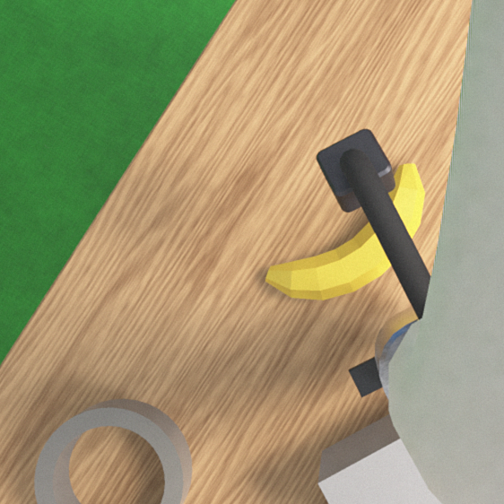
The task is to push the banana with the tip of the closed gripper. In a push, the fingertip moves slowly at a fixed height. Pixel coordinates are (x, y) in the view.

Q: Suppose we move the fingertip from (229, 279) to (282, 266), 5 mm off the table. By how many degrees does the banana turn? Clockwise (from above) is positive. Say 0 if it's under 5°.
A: 0
